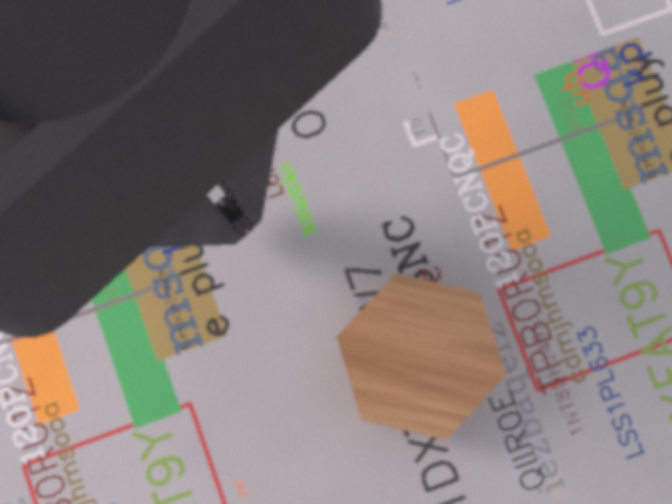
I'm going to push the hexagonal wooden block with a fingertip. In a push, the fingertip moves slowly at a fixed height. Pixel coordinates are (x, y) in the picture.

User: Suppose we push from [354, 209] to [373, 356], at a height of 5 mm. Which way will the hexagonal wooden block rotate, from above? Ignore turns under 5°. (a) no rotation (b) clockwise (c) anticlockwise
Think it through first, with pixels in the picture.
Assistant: In the picture, it goes mostly down.
The center of mass is at [421, 357].
The push's line passes left of the center of mass.
Pushing down, left of the center of mass, turns it counterclockwise.
Answer: c
